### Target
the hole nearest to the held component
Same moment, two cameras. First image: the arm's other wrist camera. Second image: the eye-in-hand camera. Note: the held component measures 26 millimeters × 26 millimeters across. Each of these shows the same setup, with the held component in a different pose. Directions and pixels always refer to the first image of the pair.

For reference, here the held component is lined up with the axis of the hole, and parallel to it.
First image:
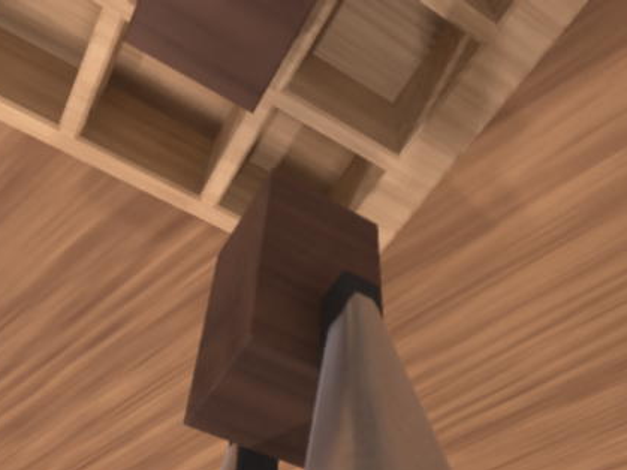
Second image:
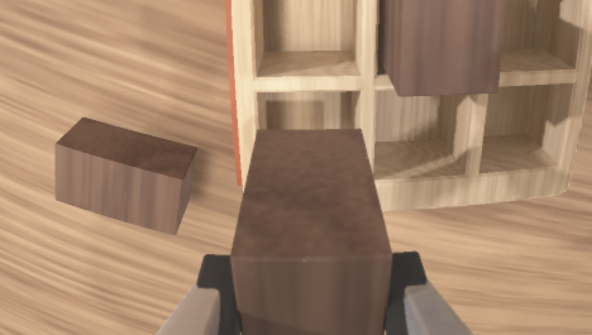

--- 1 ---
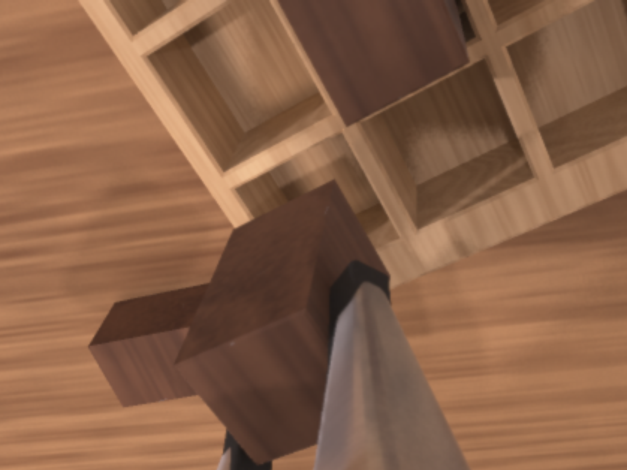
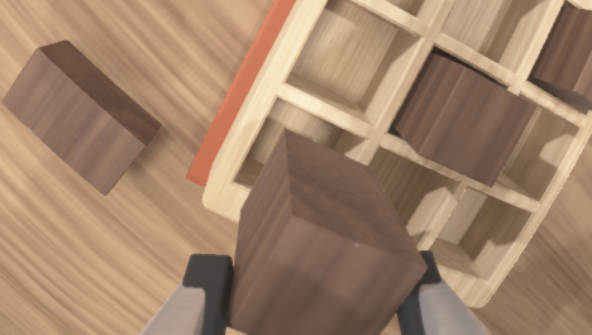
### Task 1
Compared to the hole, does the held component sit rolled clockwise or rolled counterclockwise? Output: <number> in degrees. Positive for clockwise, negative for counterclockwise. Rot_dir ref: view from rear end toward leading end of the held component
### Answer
0
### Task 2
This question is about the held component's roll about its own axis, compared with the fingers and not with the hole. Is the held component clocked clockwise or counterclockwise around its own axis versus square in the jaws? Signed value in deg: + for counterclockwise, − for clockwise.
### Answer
-28
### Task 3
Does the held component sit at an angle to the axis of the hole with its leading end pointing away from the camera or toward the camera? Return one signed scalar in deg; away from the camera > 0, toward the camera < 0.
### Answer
0
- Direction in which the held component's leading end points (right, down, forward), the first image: [0.08, -0.60, 0.79]
